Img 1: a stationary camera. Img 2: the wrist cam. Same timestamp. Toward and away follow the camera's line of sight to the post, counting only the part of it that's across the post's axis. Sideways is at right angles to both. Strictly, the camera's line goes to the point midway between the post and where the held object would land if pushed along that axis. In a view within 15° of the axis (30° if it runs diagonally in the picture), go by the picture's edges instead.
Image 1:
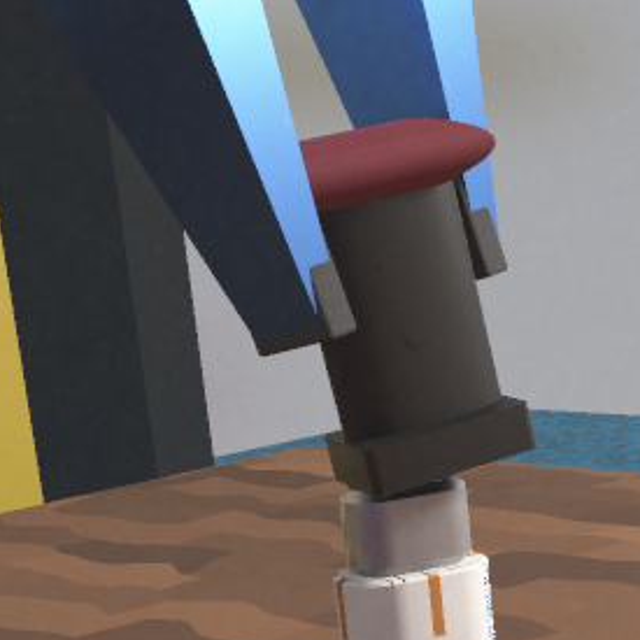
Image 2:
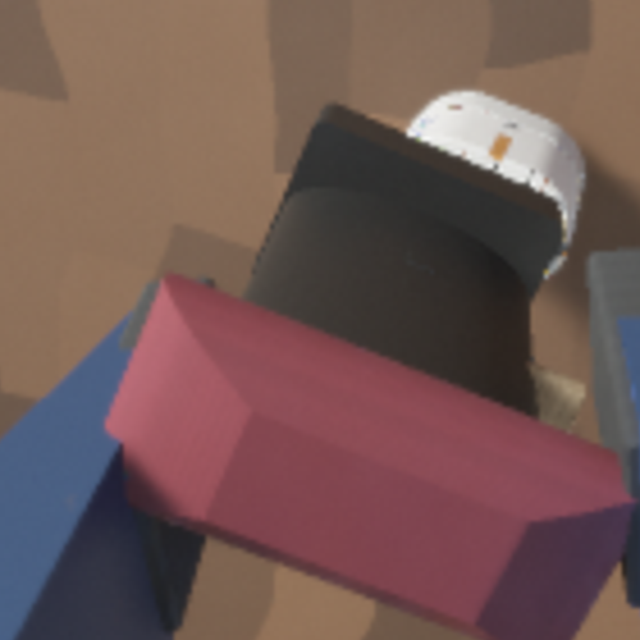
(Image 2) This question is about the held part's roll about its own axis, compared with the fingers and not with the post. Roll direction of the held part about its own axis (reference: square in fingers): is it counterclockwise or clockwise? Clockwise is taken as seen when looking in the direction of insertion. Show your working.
Across its leading end, its midline runs from (292, 176) to (527, 275)
Square in the fingers, that would run from (284, 234) to (539, 217)
So it's rolled about 29° clockwise
Answer: Clockwise

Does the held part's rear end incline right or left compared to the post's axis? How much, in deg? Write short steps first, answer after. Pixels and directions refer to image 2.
Leading end at (411, 226)
50 mm back along its center line: (381, 421)
If it were straight, that would be at (305, 396)
The difference has a component of 78.9 px right
At about 10.7 px/mm, that's 78.9 / 10.7 = 7.4 mm
Its rear end leans asin(7.4 / 50) = 9° that way, so its leading end points left
Answer: Right, 9°

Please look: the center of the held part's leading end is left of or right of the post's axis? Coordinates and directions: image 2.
Left
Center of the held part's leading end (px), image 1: (436, 463)
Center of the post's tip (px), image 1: (402, 481)
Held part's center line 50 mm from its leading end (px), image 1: (375, 212)
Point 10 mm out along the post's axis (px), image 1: (396, 431)
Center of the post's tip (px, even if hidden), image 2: (451, 254)
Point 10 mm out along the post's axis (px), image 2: (439, 280)
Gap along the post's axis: 2.9 mm
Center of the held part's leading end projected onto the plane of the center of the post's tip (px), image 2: (415, 219)
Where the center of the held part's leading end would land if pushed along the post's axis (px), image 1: (437, 478)

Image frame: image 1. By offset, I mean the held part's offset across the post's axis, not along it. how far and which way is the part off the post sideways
6.9 mm right

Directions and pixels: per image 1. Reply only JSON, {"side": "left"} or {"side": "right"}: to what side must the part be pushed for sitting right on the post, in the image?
{"side": "left"}
